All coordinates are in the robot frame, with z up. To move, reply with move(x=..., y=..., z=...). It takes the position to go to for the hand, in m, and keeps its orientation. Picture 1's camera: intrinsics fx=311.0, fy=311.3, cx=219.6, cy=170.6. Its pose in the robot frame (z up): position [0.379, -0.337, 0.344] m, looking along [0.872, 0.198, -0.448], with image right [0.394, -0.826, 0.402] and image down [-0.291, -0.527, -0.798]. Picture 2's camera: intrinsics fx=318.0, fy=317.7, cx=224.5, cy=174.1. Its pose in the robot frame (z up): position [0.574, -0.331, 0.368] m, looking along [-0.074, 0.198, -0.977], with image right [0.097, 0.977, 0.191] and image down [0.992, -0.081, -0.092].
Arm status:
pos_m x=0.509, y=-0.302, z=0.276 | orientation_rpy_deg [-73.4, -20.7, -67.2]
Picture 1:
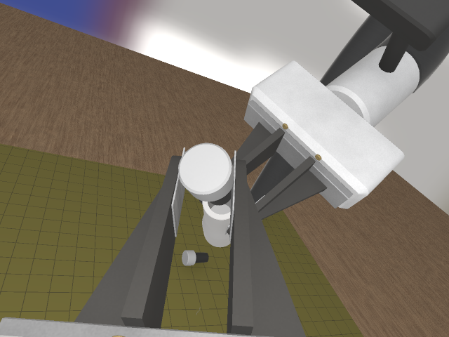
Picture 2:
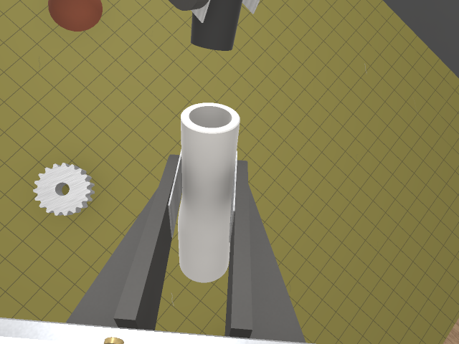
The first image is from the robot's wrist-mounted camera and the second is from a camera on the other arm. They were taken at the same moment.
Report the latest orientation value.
[-73.4, -20.7, -67.2]
